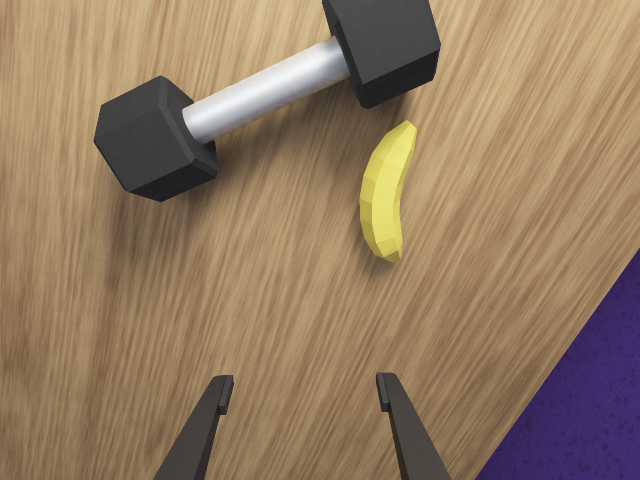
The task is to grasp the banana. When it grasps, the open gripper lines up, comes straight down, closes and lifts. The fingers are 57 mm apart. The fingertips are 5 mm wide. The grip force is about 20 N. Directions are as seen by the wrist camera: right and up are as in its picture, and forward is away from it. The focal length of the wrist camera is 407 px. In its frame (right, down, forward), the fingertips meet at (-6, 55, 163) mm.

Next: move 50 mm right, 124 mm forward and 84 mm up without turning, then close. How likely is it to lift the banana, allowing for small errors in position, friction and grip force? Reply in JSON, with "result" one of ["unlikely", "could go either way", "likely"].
{"result": "could go either way"}
